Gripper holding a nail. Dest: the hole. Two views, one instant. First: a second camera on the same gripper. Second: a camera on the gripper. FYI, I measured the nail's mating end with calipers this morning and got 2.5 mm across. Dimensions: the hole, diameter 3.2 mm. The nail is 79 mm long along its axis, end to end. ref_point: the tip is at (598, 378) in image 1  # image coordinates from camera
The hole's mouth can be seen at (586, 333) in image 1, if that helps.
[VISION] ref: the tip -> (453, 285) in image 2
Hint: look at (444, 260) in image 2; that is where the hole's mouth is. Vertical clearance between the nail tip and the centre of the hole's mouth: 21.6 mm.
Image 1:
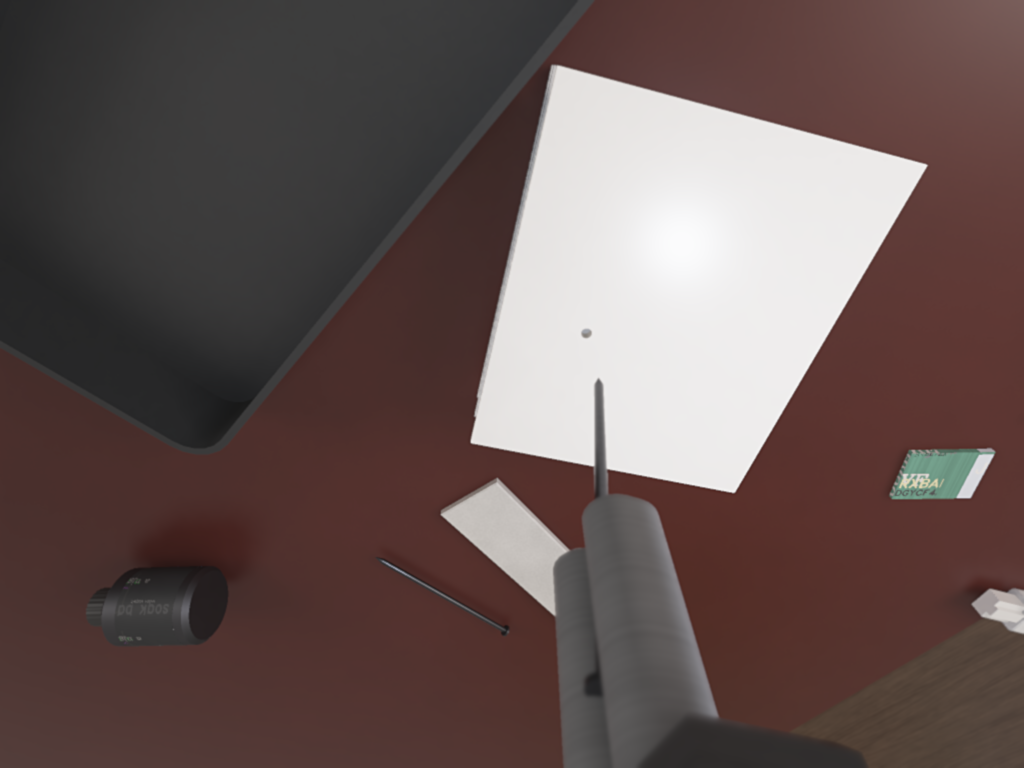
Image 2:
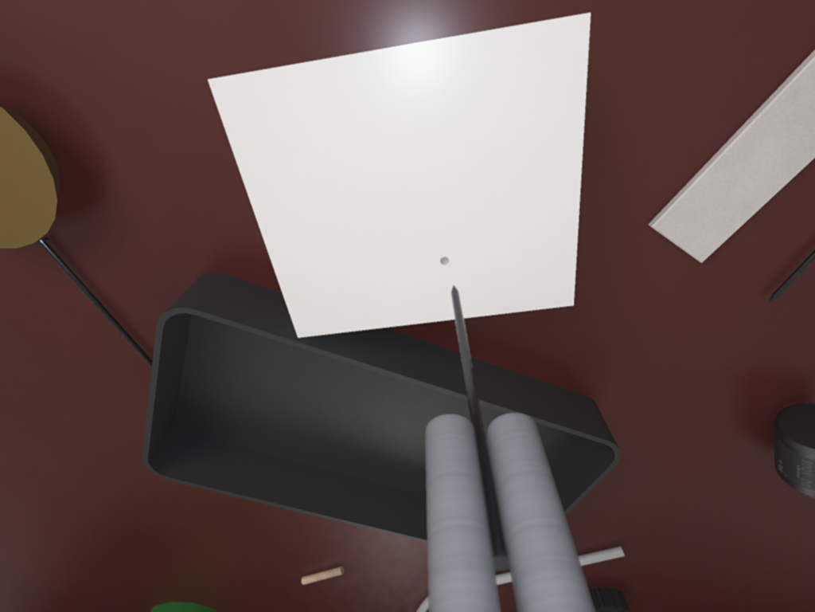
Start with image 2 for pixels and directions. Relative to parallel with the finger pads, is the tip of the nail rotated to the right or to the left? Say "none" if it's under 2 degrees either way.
none
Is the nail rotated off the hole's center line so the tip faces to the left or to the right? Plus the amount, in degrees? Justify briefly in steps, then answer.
Tip at (453, 285)
50 mm back along its center line: (475, 416)
If it were straight, that would be at (471, 399)
The difference has a component of 2.6 px to the right
At about 4.74 px/mm, that's 2.6 / 4.74 = 0.5 mm
Its rear end leans asin(0.5 / 50) = 1° that way, so its tip points to the left
Final answer: 1 degree left
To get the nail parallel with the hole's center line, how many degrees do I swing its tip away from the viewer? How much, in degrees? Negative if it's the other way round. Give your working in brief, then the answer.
If it were straight, the nail would be seen about 29° from end-on
It's seen about 35° from end-on
Its rear end leans 35 - 29 = 6° away from the viewer, so its tip points toward the viewer
Final answer: 6
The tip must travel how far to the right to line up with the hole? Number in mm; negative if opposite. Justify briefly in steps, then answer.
Tip at (453, 285), hole at (444, 260)
Gap along the axis ≈ 21.6 mm
Pushed straight in, it lands at (449, 256)
Its miss has a component of 5.2 px to the right
Scale that way ≈ 2.83 px/mm
Offset = 5.2 / 2.83 = 1.8 mm
Final answer: -1.8
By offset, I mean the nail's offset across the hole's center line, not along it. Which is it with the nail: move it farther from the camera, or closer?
Move it farther from the camera, 1.5 mm.
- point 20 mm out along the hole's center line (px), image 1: (594, 367)
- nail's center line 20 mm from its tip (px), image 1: (599, 423)
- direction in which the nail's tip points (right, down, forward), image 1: [0.12, -0.50, 0.85]
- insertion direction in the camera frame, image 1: [0.01, -0.52, 0.86]
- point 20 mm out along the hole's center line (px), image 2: (448, 287)
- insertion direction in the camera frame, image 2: [0.01, -0.52, 0.85]
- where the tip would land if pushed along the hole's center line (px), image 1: (589, 340)
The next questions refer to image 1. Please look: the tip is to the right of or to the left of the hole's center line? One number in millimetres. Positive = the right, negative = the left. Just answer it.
0.5
